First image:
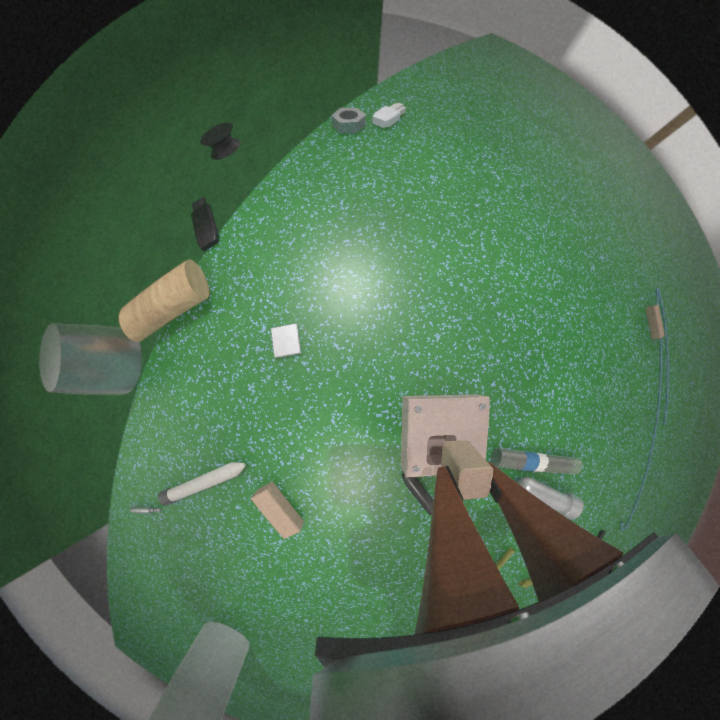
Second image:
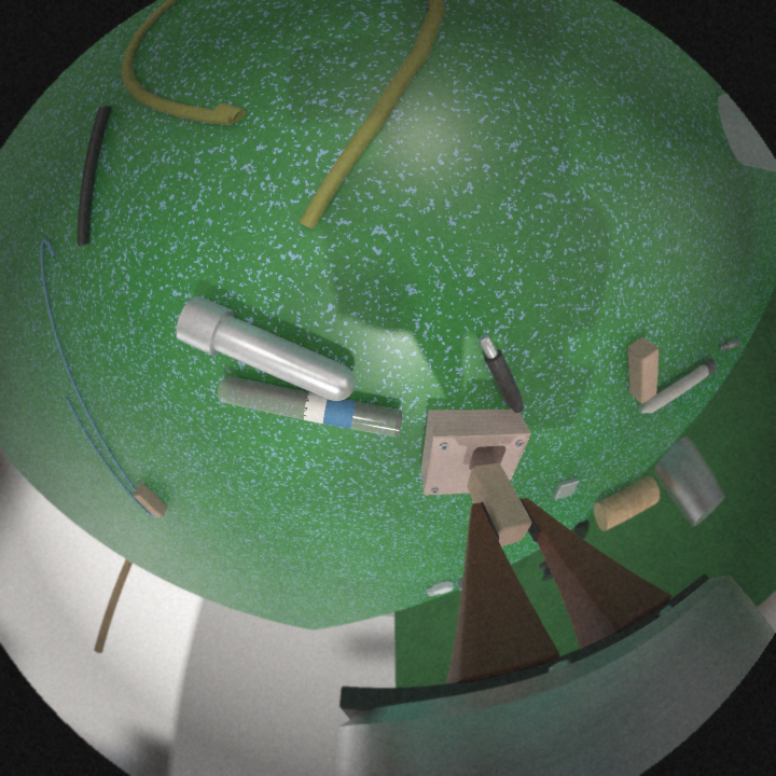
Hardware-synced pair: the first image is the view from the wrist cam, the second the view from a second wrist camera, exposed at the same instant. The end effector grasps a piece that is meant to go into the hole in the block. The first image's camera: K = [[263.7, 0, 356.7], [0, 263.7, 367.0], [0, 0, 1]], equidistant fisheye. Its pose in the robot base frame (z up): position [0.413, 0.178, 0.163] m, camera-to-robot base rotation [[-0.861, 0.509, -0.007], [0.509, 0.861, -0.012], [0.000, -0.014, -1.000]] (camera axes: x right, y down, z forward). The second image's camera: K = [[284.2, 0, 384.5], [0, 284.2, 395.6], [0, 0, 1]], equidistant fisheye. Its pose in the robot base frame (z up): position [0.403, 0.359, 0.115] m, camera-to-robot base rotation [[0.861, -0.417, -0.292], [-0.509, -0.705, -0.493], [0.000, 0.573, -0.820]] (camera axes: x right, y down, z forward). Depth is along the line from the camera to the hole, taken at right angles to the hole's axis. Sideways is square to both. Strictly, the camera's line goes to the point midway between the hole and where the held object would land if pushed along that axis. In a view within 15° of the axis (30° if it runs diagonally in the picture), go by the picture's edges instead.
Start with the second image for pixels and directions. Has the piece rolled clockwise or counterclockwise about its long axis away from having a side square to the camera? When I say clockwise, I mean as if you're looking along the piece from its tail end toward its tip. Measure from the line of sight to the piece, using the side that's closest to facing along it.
Clockwise
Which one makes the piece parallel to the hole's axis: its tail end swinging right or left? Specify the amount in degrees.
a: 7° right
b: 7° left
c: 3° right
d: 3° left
b
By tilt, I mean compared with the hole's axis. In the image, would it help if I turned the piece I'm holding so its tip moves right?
Yes
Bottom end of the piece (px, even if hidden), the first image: [455, 453]
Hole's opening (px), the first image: [441, 450]
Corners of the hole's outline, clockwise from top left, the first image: [427, 436], [457, 434], [454, 463], [426, 465]
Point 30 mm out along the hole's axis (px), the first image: [460, 467]
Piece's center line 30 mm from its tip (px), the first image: [471, 477]
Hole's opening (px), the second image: [487, 458]
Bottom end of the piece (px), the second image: [483, 475]
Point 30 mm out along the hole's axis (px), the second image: [502, 506]
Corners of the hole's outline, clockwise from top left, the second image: [474, 446], [507, 445], [498, 468], [467, 470]
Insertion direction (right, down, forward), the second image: [0.00, -0.57, 0.82]
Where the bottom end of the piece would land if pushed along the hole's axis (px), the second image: [478, 460]
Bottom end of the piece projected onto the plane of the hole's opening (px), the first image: [449, 448]
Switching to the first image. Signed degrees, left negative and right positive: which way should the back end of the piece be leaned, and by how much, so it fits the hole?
+6°
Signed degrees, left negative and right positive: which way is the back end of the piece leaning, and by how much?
-6°
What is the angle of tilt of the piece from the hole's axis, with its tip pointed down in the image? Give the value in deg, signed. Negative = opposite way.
-4
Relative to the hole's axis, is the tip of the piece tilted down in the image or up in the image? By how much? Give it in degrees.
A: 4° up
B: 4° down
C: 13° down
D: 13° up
A
